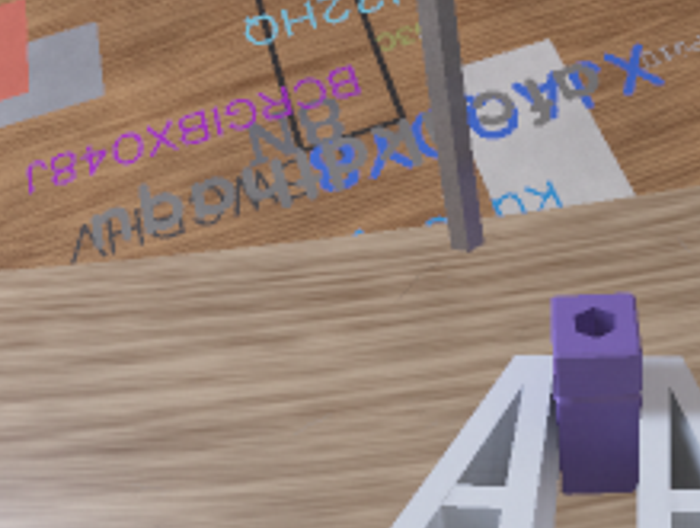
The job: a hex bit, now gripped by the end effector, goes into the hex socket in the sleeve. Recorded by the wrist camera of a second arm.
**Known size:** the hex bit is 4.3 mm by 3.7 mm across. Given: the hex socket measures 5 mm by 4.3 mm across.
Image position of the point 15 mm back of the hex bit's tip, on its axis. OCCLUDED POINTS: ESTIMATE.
[451, 131]
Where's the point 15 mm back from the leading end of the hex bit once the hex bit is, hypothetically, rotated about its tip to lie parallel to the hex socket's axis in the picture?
[456, 130]
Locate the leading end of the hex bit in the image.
[467, 242]
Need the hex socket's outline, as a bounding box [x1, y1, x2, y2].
[574, 307, 615, 337]
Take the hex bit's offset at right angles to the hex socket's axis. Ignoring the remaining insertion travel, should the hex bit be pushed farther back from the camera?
No.
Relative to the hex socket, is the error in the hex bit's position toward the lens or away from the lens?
Away from the lens
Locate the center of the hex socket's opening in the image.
[595, 322]
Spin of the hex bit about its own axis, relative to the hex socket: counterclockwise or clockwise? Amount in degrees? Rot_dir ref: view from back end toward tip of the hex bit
Unclear from this view: somewhere between 2° counterclockwise and 29° counterclockwise. A closer look or another angle would help.
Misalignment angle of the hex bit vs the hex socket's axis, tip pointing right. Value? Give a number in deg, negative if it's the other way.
2
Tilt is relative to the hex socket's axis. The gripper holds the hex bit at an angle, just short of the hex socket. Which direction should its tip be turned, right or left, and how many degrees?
Left, 2 degrees
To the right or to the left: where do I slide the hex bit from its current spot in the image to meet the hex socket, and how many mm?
To the right, 13 mm
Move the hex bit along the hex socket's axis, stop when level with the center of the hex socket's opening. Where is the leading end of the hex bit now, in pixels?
[468, 260]
